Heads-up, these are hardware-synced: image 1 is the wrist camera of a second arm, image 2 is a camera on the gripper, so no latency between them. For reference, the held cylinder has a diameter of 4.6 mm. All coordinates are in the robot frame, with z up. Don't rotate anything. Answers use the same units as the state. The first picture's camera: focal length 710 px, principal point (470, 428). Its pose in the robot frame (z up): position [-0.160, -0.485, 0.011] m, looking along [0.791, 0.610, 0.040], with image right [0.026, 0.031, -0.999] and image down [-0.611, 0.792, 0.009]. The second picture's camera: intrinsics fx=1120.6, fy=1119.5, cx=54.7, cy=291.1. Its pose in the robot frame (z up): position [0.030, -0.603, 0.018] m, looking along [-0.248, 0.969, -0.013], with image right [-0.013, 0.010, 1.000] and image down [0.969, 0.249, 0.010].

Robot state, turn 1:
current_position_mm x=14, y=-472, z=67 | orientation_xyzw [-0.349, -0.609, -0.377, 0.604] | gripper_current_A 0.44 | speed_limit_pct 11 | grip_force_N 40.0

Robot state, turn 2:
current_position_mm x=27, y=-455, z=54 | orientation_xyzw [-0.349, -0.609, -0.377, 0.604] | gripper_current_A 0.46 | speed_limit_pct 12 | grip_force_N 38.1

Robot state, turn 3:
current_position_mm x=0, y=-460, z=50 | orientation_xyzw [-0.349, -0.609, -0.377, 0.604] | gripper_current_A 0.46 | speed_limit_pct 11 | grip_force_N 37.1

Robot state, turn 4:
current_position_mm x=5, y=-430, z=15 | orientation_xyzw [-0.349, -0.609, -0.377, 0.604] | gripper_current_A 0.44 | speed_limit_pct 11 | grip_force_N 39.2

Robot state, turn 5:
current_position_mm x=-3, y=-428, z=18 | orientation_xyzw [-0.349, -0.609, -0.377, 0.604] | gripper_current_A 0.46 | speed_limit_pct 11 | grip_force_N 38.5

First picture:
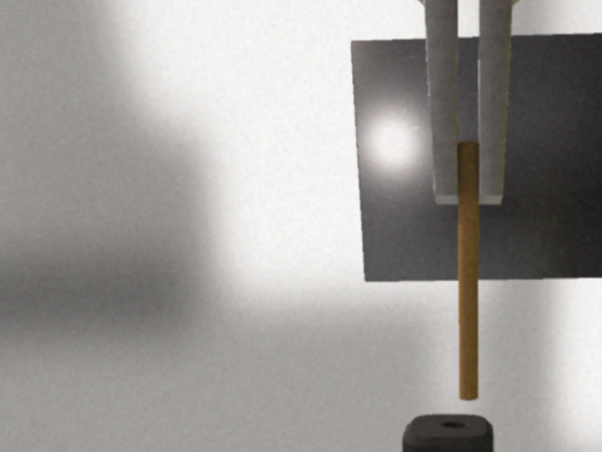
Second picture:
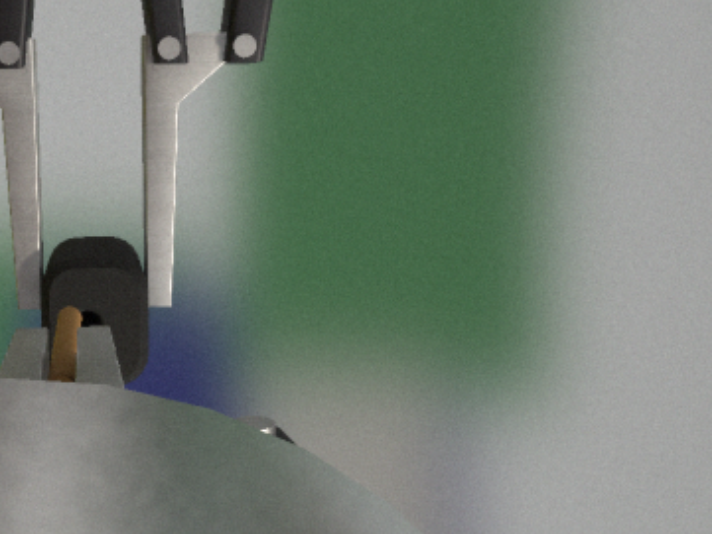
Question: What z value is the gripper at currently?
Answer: 18
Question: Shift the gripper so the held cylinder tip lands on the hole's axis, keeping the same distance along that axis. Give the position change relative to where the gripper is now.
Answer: x=3, y=1, z=3
